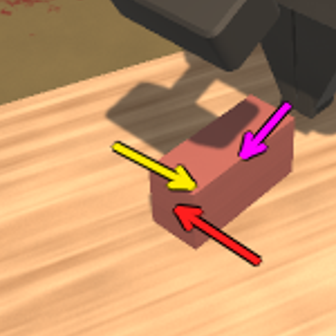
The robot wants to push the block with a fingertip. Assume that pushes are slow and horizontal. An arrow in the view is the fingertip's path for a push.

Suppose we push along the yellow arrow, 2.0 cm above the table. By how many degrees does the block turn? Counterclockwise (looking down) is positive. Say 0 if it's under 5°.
36
